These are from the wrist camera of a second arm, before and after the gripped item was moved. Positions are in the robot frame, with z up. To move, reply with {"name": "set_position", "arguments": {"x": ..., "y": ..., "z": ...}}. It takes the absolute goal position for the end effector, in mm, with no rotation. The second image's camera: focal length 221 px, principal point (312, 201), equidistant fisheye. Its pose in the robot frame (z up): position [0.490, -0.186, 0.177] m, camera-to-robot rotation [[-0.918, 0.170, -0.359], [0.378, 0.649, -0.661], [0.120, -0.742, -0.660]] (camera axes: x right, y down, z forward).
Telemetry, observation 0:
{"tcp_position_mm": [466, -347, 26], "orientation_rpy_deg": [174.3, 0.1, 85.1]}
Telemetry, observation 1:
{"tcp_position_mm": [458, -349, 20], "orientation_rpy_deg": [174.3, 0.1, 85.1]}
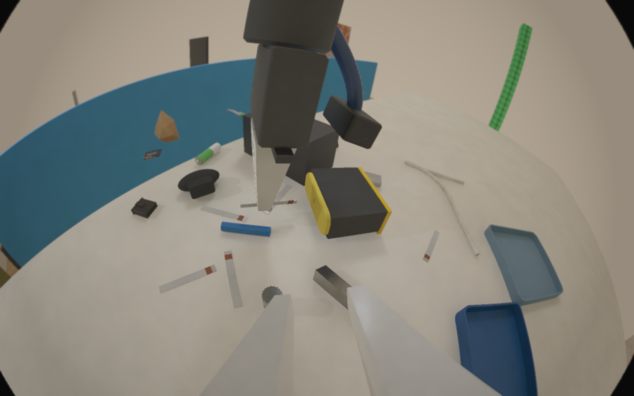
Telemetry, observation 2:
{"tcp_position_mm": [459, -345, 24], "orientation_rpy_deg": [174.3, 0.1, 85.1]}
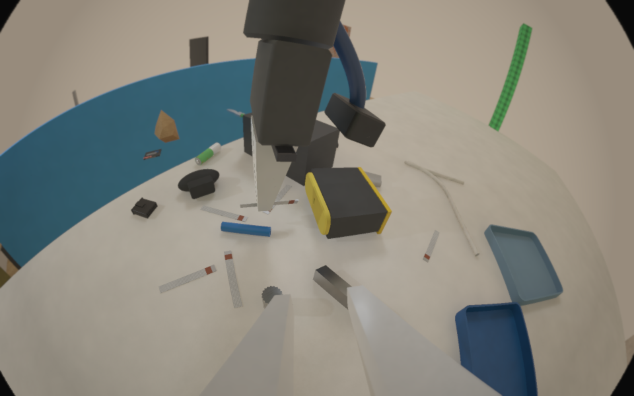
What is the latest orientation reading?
[174.3, 0.1, 85.1]

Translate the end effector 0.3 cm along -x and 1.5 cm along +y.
{"name": "set_position", "arguments": {"x": 456, "y": -330, "z": 24}}
